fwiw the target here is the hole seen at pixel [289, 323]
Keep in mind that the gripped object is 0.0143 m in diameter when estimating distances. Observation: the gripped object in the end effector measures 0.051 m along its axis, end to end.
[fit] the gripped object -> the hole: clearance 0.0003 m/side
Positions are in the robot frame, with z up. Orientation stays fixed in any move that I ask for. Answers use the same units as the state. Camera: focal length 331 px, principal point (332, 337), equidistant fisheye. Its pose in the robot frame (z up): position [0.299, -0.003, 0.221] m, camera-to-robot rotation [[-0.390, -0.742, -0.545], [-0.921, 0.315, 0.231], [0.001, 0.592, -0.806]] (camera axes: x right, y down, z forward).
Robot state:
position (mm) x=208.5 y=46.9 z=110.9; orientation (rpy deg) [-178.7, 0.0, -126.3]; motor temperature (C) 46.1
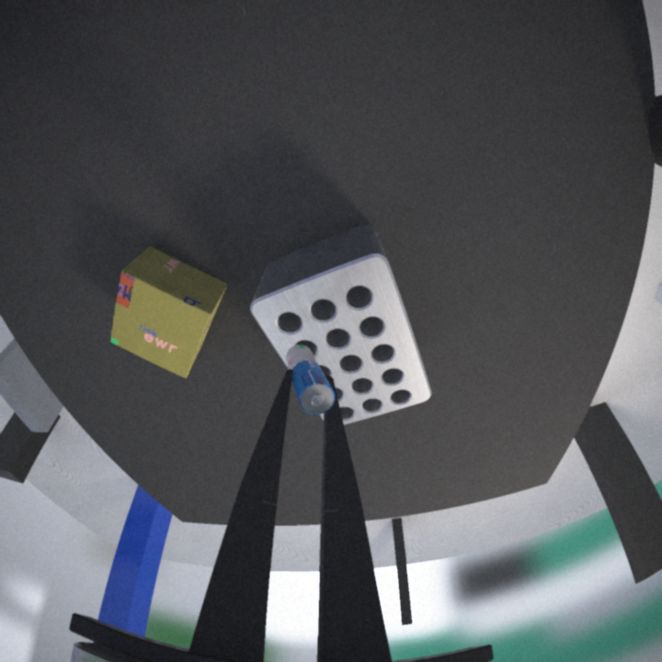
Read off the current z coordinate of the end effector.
110.9

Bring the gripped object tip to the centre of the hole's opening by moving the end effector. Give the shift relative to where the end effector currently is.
x=4.1 y=7.4 z=-30.6
